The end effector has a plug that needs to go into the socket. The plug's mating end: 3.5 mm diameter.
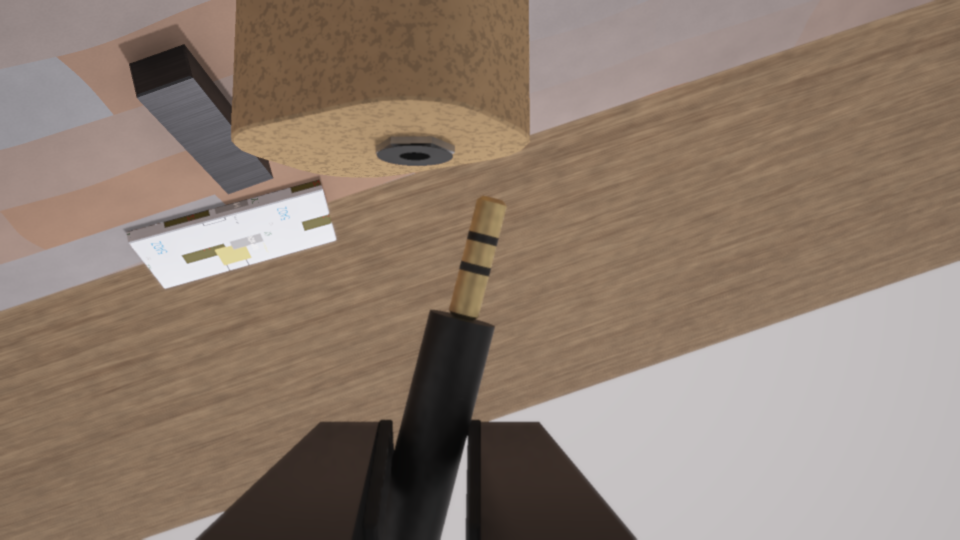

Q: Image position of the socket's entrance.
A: (414, 156)

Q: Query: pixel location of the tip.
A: (493, 198)

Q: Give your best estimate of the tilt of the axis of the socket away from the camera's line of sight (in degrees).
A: 75°

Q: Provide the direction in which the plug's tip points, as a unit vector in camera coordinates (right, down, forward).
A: [0.25, -0.97, -0.02]

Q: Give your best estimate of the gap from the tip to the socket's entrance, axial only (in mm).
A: 7.0 mm

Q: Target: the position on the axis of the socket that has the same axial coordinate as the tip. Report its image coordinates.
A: (414, 212)

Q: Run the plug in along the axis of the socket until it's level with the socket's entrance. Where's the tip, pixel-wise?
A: (492, 138)

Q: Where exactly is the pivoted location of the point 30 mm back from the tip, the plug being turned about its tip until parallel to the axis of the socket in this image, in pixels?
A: (493, 468)

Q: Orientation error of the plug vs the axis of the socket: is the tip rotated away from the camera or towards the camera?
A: towards

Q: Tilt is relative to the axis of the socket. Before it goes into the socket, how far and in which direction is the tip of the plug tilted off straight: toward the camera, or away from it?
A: 10° toward the camera

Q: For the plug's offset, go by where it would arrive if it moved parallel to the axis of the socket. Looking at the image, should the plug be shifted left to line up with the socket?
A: Yes

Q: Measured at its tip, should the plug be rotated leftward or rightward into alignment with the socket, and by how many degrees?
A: Leftward, 14°

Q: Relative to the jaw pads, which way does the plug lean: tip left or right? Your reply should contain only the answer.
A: right

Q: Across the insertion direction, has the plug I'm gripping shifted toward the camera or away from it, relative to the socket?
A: It has shifted toward the camera.

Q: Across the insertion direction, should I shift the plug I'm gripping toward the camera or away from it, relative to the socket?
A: I should shift it away from the camera.

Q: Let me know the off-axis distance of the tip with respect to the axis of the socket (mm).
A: 12.0 mm
